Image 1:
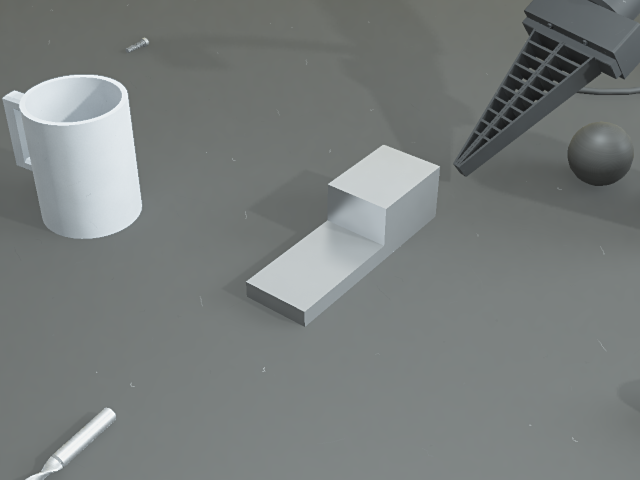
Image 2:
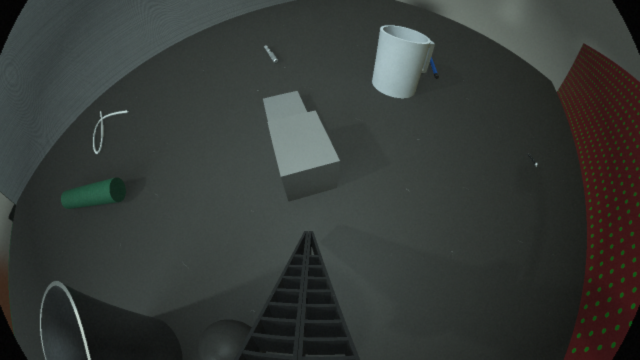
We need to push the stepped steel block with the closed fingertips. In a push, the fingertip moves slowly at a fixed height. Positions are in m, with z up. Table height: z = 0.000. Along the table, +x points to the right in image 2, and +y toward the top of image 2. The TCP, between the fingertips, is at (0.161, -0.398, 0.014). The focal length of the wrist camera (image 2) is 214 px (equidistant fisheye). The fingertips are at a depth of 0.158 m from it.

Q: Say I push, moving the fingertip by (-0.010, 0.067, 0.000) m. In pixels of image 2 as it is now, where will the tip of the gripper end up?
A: (299, 166)

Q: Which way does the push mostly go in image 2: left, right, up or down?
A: up

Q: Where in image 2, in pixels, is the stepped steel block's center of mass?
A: (297, 142)

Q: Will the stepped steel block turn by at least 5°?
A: No.

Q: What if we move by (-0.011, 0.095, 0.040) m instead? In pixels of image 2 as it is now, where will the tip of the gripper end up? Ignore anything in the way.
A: (296, 112)

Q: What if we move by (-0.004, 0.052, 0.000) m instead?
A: (305, 180)

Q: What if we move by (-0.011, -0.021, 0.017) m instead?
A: (290, 260)

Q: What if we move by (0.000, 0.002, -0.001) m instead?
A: (309, 235)
